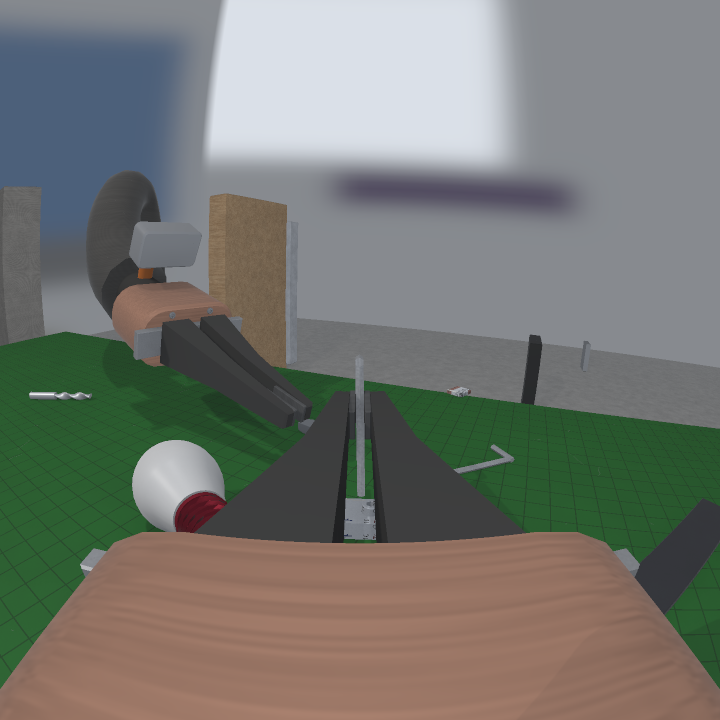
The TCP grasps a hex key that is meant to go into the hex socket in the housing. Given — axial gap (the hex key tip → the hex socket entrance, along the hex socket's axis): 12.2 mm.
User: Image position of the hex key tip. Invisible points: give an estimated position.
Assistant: [361, 495]
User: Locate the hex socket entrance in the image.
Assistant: [370, 503]
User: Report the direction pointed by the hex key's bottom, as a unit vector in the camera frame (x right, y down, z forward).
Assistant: [0.01, 1.00, 0.07]
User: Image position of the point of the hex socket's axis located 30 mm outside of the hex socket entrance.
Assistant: [373, 449]
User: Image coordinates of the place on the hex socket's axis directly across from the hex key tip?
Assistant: [371, 482]
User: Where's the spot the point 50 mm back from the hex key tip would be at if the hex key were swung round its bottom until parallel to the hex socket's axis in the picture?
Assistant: [364, 389]
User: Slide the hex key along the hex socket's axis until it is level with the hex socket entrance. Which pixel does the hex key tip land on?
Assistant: [360, 517]
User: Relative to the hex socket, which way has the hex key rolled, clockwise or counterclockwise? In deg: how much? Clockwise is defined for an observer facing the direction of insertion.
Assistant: Can't tell exactly from this view: probably between 18° clockwise and 34° counterclockwise. I'd look again from closer, or from another side.
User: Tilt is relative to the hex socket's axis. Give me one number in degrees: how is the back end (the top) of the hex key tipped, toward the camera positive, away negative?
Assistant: -10°
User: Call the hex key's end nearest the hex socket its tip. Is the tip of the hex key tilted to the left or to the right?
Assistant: The tip is tilted to the right.
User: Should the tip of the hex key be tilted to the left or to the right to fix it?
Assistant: The tip should be tilted to the left.
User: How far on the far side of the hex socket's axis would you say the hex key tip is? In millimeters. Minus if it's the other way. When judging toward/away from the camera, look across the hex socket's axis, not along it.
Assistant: -11.6
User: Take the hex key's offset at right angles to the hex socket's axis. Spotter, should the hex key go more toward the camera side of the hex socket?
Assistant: No
